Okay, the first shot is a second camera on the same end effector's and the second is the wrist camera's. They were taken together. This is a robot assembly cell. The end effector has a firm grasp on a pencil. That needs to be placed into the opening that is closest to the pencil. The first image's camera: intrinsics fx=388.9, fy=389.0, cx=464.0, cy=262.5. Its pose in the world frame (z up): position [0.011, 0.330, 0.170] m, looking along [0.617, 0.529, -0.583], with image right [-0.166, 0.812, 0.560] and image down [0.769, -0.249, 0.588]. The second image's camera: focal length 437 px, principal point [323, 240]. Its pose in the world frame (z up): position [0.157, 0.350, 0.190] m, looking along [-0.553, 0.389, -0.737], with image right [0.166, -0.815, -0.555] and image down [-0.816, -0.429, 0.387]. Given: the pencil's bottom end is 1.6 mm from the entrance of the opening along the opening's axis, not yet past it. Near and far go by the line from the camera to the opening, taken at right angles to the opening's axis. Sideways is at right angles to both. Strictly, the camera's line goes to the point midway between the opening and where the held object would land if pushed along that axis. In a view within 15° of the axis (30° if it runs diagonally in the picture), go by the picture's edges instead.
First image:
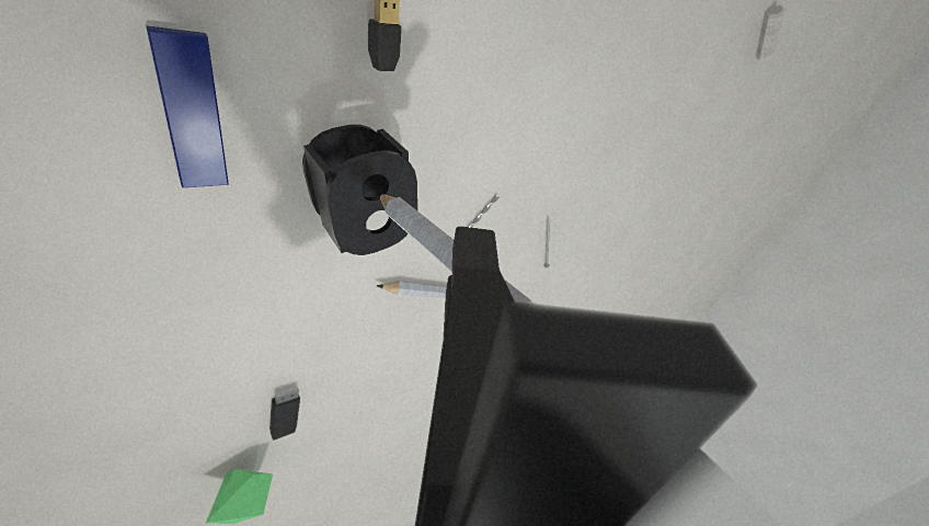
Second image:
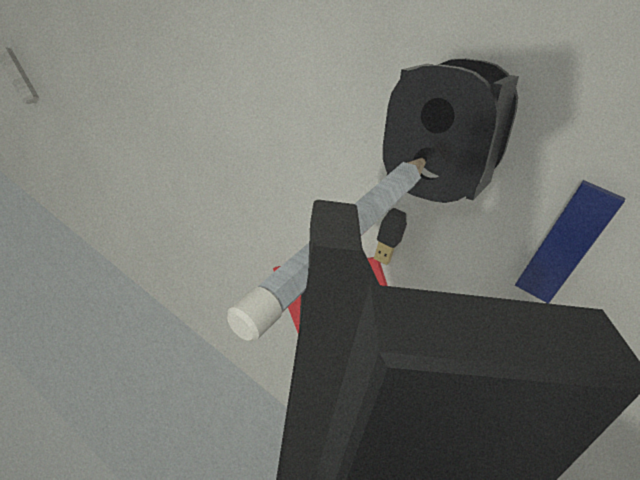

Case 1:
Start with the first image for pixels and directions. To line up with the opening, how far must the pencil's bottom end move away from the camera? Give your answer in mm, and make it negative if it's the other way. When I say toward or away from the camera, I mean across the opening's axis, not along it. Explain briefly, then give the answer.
The first image: leading end at [379, 194], opening at [375, 187]
The second image: leading end at [426, 158], opening at [428, 164]
Let g be the gap along the axis, d the offset away from the first image's camera, and s the offset to the right in the first image
s ≈ -0.6 mm
In the first image it looks 3.1 mm out along the axis: 0.61 g + 0.79 d = 3.1
In the second image it looks -2.4 mm across the axis (down is positive): -0.96 d - 0.29 s = -2.4
Solving: g = 1.6 mm, d = 2.7 mm
=> -2.7
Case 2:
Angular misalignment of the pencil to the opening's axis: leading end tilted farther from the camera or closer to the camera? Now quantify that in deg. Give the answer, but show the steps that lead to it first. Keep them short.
Leading end at [379, 194]
50 mm back along its center line: [441, 246]
If it were straight, that would be at [440, 262]
The difference has a component of 10.3 px closer to the camera
At about 1.8 px/mm, that's 10.3 / 1.8 = 5.7 mm
Its tail end leans asin(5.7 / 50) = 7° that way, so its leading end points farther from the camera
=> 7° farther
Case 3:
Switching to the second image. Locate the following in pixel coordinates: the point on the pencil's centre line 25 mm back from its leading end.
[395, 185]
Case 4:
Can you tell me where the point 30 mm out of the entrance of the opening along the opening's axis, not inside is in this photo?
[394, 187]
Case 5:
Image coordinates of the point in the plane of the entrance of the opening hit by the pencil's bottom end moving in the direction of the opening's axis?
[427, 157]
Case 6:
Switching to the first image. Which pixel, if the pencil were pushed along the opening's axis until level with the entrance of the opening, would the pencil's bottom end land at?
[377, 192]
